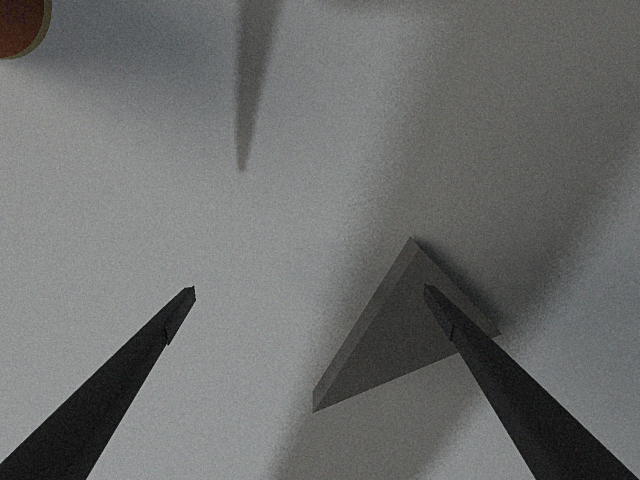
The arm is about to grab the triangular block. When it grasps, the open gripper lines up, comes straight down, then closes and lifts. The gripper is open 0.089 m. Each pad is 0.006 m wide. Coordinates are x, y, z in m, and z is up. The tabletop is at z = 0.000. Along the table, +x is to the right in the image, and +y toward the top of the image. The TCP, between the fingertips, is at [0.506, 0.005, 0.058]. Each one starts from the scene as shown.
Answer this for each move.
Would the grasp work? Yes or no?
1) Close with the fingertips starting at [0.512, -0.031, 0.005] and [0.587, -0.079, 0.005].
Yes
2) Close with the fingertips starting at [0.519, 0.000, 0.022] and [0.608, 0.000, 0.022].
No
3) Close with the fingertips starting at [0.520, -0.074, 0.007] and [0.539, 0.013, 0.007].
No
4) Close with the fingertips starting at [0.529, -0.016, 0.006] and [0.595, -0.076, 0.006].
Yes
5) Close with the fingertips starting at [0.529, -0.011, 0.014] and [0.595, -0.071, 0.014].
Yes
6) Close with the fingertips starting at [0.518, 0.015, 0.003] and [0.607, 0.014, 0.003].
No
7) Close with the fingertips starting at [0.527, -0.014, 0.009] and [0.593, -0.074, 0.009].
Yes
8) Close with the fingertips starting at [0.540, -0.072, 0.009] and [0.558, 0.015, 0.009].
No
